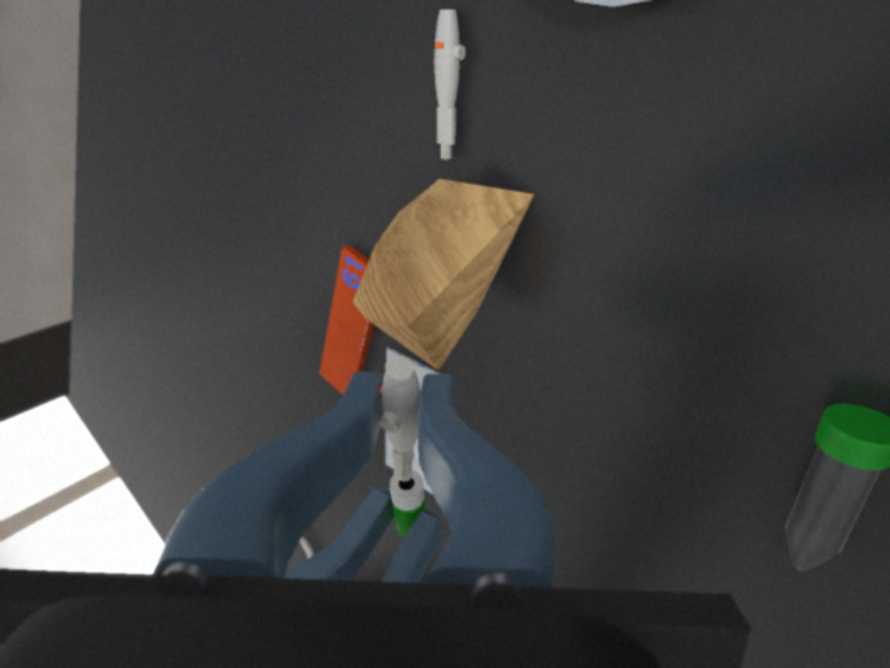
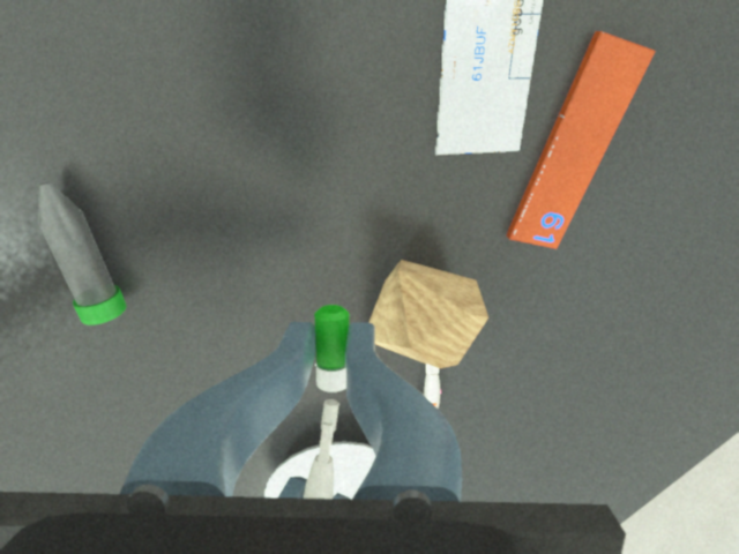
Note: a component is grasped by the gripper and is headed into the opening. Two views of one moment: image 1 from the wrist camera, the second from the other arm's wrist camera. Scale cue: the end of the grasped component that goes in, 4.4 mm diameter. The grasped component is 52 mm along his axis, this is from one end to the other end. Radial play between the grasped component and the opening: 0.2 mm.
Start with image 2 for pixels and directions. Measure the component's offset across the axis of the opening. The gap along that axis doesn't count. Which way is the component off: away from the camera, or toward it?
toward
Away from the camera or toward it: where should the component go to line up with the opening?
Away from it
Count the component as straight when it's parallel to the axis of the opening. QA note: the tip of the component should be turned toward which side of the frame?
Left
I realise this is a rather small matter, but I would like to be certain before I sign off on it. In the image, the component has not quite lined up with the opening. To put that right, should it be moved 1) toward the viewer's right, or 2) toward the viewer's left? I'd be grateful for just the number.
1
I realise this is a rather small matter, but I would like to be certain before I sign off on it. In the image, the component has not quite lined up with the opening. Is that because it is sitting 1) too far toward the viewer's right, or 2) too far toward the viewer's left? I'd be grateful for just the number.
2
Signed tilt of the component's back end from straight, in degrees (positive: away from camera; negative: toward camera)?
-7°
